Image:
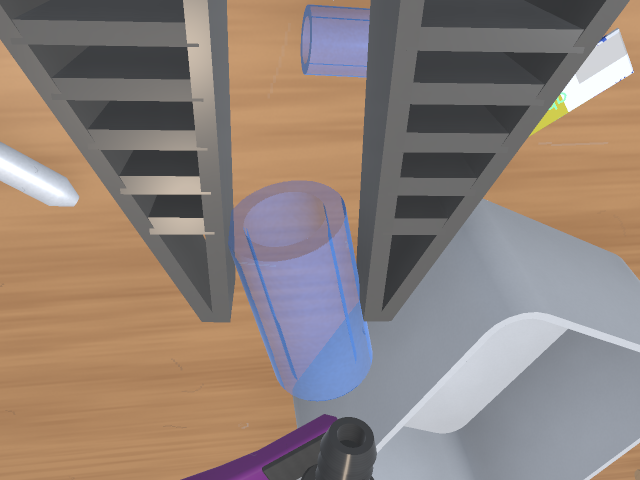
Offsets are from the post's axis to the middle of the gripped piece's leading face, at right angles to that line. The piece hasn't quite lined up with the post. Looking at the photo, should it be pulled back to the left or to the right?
It should be pulled back to the right.
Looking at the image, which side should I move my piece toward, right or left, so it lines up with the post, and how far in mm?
Right, 7.3 mm
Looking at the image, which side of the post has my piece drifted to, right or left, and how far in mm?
Left, 7.3 mm
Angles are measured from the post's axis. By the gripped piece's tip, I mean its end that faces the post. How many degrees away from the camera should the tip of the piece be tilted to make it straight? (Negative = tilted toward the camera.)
-10°
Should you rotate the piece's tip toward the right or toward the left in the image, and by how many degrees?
Toward the left, 14°
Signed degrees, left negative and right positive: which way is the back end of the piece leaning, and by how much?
-14°
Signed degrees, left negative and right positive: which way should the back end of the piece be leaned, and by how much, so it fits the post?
+14°
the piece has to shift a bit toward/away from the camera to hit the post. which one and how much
away, 1.8 mm
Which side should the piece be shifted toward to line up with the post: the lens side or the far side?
the far side
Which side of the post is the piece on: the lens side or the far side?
the lens side
